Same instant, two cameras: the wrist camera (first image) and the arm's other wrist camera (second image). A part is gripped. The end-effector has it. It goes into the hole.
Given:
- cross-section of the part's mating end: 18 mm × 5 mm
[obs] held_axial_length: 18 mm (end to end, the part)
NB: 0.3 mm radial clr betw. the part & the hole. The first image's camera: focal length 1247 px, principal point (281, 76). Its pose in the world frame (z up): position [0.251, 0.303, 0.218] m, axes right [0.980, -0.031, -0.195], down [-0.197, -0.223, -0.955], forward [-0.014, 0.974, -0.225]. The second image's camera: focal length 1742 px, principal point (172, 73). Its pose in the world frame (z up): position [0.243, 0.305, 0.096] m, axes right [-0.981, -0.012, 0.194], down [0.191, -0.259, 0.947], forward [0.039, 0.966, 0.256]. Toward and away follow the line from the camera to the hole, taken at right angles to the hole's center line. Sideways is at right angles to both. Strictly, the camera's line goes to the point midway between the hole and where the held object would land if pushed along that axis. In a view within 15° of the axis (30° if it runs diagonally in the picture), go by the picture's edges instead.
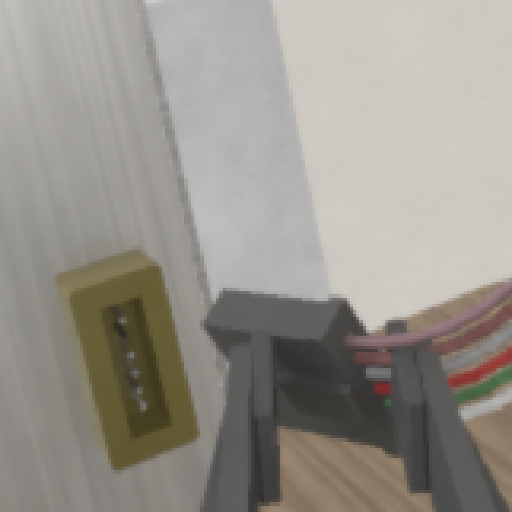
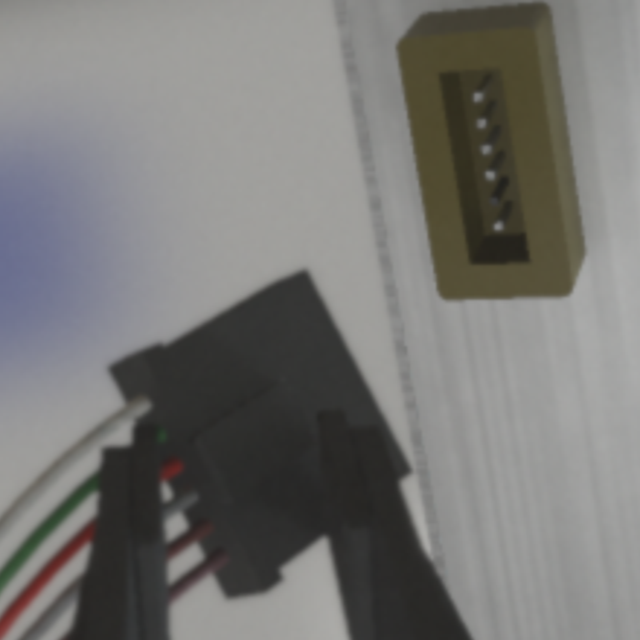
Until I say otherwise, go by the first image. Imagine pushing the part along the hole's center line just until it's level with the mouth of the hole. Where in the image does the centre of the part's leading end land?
(178, 294)
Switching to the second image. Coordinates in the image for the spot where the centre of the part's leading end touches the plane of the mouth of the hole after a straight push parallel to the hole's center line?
(414, 251)
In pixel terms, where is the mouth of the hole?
(484, 168)
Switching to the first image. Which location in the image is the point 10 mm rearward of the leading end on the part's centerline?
(316, 370)
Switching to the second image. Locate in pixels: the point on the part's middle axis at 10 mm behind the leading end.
(256, 430)
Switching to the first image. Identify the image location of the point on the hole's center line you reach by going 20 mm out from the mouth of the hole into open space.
(186, 428)
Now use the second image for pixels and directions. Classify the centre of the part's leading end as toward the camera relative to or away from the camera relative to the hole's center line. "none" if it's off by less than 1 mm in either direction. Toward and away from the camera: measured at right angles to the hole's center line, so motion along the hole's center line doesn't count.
away
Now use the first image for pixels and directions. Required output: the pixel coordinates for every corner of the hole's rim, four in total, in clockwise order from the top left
(99, 309), (140, 295), (171, 424), (132, 440)
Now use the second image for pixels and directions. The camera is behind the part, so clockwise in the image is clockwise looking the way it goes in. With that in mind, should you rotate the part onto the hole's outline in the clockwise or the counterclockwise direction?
Rotate it in the clockwise direction.
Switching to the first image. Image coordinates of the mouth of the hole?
(136, 368)
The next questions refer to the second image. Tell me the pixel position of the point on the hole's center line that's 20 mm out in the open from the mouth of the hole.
(435, 259)
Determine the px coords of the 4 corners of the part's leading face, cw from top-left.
(273, 280), (308, 265), (416, 470), (378, 479)
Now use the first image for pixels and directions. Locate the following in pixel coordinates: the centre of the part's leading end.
(248, 358)
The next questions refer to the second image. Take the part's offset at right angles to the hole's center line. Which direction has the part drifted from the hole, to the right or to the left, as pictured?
It has drifted to the left.
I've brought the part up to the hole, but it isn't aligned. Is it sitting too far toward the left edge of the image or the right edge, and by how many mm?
The left edge, 2 mm
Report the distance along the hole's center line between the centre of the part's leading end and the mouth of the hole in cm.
2.4 cm
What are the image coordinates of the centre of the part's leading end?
(343, 373)
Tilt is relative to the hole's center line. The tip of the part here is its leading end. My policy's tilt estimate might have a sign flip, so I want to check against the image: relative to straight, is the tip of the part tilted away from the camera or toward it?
The tip is tilted toward the camera.
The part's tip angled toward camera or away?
toward
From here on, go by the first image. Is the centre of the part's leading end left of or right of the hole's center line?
right
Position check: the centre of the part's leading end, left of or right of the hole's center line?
right
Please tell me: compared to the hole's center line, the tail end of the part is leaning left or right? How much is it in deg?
26° right
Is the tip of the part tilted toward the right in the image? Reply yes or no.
no
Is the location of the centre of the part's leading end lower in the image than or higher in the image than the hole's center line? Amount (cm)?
0.9 cm higher
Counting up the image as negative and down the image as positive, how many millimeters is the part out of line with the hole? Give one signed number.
-9 mm
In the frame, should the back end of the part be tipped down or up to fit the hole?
down
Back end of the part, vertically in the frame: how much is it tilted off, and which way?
7°, up
